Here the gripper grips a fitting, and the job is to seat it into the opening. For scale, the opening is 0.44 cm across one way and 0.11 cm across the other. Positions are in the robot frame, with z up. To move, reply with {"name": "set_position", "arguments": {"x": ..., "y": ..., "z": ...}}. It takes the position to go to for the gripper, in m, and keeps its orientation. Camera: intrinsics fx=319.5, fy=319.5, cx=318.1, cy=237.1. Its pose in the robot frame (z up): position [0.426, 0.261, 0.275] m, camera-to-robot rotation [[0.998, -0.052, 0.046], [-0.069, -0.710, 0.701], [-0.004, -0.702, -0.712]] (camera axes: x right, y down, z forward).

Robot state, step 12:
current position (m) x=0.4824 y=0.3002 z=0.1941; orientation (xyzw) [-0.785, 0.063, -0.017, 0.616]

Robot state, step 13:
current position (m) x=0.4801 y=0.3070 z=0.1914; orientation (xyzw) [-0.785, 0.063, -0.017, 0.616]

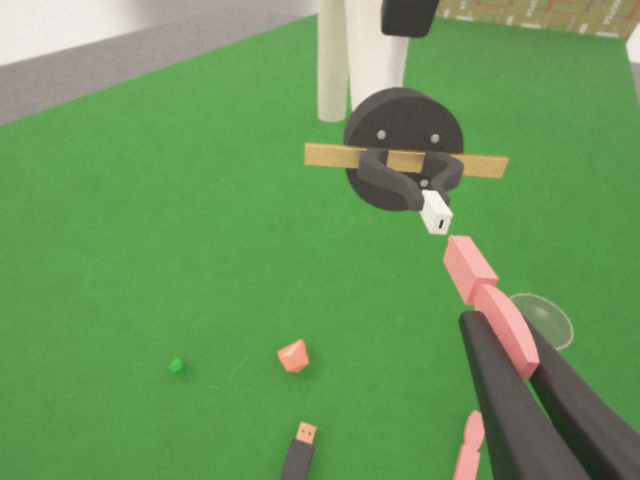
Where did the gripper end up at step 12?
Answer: x=0.4824 y=0.3002 z=0.1941
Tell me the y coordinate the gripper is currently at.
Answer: 0.3070
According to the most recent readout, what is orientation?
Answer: [-0.785, 0.063, -0.017, 0.616]
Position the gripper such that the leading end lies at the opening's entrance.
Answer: {"name": "set_position", "arguments": {"x": 0.4813, "y": 0.3185, "z": 0.1885}}
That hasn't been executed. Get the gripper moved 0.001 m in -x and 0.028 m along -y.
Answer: {"name": "set_position", "arguments": {"x": 0.4791, "y": 0.2790, "z": 0.1914}}
